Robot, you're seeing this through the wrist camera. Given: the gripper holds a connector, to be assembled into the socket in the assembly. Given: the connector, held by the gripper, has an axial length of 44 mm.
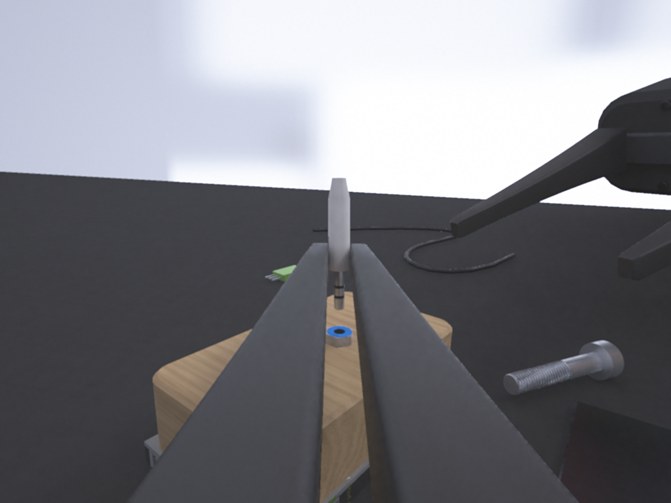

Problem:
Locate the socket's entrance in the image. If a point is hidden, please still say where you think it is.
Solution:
[339, 331]

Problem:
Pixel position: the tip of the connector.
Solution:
[339, 309]

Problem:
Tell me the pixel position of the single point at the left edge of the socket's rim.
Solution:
[333, 331]

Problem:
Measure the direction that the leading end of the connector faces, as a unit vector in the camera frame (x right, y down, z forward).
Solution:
[0.00, 0.98, 0.21]

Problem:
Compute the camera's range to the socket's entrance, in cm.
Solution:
14.7 cm

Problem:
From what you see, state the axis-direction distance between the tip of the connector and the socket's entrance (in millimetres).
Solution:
5.9 mm

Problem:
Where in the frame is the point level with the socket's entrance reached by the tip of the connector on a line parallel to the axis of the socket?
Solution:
[338, 325]

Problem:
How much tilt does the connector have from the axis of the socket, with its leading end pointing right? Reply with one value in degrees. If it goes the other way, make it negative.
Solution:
1

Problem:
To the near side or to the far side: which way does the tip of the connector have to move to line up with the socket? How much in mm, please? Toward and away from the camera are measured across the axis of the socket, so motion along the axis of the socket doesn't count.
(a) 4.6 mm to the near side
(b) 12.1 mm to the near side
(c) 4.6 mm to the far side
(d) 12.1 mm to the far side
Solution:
a

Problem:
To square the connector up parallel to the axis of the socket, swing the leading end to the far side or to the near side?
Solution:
Far side

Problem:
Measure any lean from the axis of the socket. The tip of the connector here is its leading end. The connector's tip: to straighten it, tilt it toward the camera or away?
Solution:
Away, by 3°.

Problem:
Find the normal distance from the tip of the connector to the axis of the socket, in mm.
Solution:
4.6 mm
